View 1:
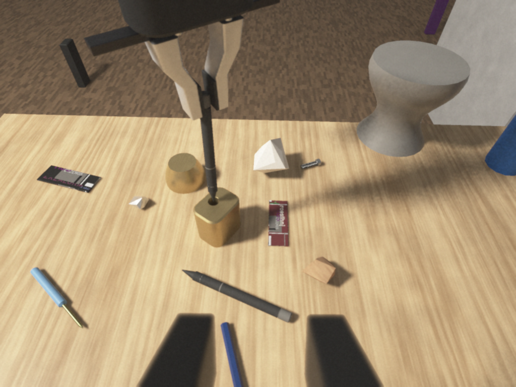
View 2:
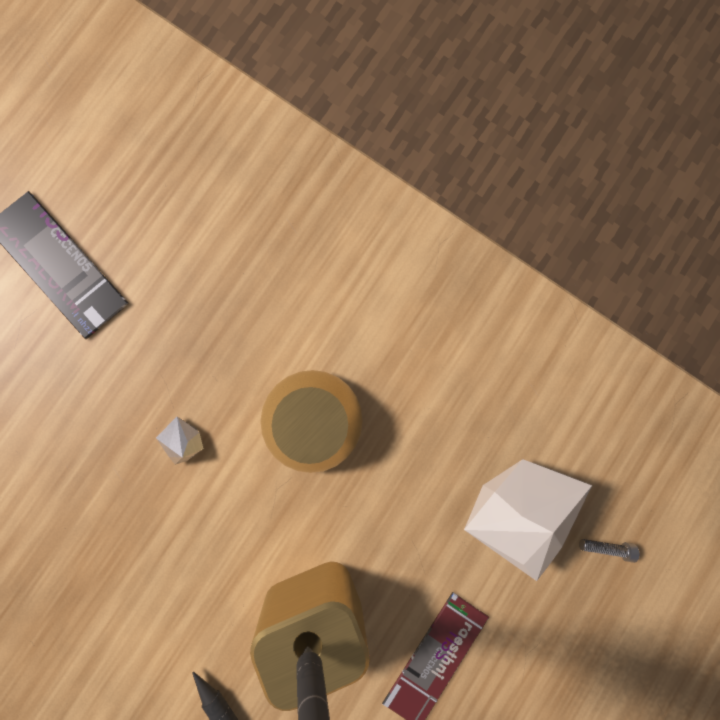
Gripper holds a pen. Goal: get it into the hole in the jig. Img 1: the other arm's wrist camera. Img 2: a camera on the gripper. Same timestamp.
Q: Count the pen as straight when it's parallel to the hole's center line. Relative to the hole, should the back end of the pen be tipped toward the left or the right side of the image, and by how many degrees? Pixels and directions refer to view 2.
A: Toward the left side, 4 degrees
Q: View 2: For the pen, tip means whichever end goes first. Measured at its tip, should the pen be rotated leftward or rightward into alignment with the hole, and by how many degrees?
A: Rightward, 4°
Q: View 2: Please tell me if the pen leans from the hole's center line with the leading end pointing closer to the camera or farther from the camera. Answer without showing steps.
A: farther
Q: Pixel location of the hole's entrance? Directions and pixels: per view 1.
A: (213, 201)
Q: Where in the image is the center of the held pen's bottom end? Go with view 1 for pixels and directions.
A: (213, 201)
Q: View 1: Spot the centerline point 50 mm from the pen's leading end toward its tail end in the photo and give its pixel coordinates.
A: (210, 162)
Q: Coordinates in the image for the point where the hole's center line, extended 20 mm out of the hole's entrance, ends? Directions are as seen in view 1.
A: (211, 188)
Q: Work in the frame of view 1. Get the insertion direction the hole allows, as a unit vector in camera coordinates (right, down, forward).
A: [-0.01, 0.65, 0.76]
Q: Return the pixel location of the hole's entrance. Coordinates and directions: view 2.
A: (307, 646)
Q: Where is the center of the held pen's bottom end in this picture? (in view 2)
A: (307, 647)
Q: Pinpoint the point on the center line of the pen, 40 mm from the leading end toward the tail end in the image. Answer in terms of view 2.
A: (312, 703)
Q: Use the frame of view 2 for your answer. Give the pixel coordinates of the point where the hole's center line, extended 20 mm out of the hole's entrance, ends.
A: (305, 677)
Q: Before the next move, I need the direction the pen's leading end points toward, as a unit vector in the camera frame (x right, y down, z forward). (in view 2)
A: [-0.14, 0.15, 0.98]
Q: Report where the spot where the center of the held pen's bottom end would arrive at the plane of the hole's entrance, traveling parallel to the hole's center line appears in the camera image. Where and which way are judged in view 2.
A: (307, 647)
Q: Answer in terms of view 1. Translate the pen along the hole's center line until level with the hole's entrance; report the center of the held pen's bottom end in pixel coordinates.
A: (213, 201)
